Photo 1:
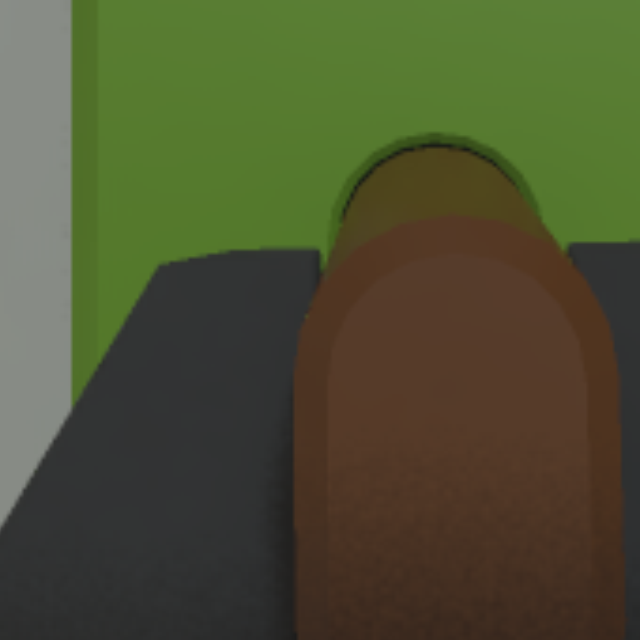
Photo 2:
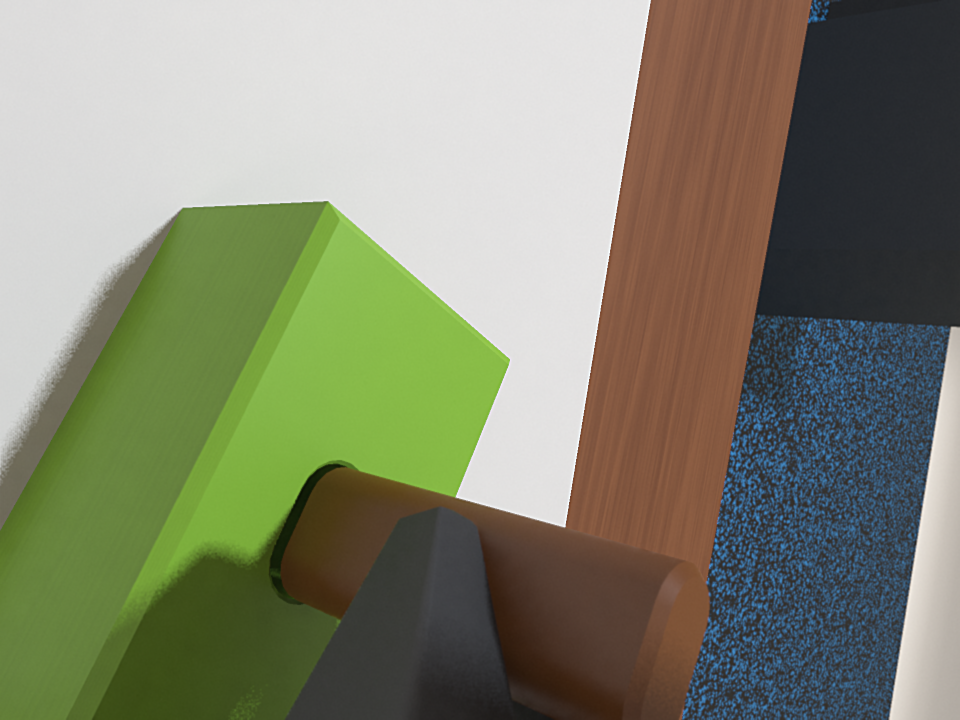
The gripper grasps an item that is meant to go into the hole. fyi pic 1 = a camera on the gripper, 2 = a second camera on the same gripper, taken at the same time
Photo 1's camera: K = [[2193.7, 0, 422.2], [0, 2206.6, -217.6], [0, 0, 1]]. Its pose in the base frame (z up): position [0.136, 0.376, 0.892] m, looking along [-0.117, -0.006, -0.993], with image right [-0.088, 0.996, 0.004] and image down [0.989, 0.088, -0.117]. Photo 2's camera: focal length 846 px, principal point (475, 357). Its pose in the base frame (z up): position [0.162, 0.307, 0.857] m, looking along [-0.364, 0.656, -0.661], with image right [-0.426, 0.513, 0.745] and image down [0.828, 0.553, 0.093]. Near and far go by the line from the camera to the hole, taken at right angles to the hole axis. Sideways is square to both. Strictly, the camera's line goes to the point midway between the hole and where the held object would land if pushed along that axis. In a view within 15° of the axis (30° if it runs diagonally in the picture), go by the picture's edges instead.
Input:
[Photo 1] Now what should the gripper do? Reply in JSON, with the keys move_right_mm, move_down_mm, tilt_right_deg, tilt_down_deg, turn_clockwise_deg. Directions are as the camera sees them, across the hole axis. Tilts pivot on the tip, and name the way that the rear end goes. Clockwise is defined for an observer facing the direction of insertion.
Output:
{"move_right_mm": 0.0, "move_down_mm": 0.0, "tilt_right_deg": 0, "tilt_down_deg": 0, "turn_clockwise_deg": 0}

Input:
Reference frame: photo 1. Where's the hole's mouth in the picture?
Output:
(437, 312)

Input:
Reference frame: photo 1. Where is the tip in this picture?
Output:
(438, 312)

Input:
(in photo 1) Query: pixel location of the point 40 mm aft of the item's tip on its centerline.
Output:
(453, 452)

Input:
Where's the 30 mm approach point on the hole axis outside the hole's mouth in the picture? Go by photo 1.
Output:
(445, 407)

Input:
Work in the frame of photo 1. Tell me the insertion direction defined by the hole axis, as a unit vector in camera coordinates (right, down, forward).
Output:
[0.00, 0.12, 0.99]

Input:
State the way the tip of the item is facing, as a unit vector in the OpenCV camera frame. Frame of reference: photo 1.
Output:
[-0.01, 0.12, 0.99]

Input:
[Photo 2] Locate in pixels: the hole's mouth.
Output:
(320, 531)

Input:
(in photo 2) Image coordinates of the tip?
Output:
(321, 531)

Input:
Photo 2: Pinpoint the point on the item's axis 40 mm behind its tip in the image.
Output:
(588, 628)

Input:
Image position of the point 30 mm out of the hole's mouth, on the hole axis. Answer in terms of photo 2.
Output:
(504, 599)

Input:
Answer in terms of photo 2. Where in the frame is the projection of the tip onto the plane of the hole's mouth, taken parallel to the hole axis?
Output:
(320, 531)

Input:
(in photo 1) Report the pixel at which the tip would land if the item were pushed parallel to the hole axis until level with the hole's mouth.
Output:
(438, 312)
